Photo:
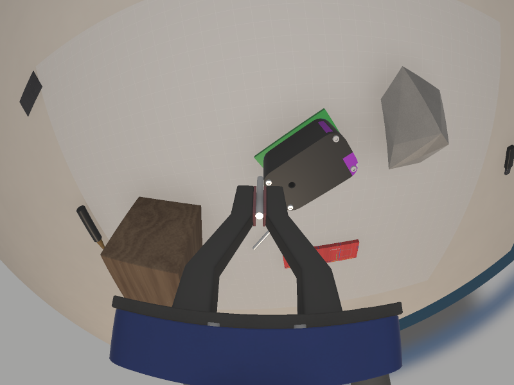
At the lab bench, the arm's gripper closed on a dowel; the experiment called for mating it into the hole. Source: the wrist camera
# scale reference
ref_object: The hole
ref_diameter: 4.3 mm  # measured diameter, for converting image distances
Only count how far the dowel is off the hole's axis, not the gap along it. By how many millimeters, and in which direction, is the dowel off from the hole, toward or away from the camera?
11.6 mm toward the camera

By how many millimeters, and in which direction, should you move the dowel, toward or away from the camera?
11.6 mm away from the camera

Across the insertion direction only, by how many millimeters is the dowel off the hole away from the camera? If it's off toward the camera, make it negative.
-11.6 mm

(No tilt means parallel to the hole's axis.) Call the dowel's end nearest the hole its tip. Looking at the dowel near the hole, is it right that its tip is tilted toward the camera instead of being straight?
No

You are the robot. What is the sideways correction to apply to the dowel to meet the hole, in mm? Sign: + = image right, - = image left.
+20.8 mm
